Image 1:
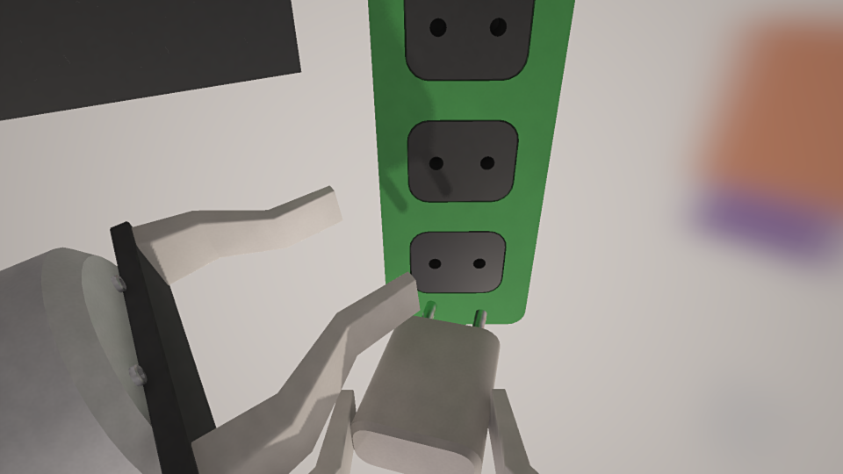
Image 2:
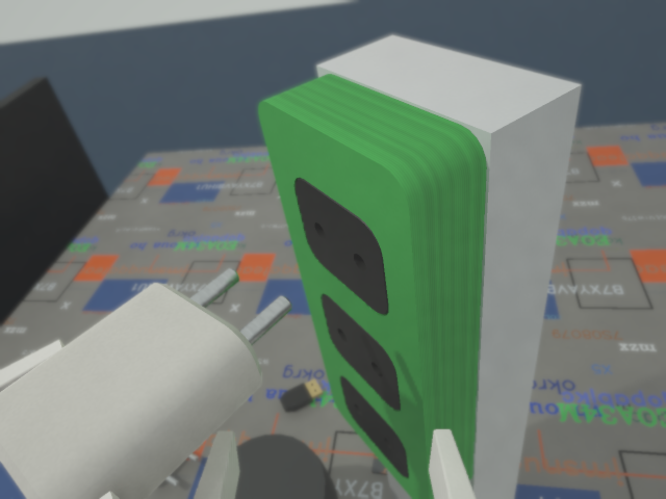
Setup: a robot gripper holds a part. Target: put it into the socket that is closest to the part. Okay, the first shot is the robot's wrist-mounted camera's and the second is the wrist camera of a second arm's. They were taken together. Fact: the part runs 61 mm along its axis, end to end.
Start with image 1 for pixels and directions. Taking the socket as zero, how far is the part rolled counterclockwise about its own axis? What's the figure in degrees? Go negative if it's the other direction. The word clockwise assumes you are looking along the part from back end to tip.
0

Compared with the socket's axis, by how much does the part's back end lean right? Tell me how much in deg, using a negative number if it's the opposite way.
-15

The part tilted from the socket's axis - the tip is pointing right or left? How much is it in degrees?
right, 15°

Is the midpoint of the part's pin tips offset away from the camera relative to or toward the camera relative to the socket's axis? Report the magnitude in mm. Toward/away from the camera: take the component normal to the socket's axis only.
away, 3 mm

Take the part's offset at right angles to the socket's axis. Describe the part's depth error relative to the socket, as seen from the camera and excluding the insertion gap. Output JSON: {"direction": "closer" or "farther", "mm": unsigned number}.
{"direction": "farther", "mm": 3}

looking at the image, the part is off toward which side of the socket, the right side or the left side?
the left side
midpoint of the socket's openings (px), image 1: (457, 263)
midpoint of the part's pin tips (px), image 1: (456, 308)
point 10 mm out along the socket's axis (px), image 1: (459, 277)
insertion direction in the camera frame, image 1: [0.00, -0.52, 0.85]
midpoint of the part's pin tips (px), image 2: (259, 287)
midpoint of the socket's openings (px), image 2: (339, 246)
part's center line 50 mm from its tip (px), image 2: (78, 438)
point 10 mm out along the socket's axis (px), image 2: (308, 263)
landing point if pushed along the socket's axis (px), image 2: (341, 241)
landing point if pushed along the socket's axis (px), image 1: (452, 269)

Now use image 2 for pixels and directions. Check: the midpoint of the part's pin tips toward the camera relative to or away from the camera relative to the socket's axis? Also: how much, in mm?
toward, 3 mm

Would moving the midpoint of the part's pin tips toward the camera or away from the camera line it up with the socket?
away

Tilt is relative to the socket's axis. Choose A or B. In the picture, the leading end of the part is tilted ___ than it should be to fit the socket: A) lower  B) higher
B

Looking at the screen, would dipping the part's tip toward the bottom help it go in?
Yes
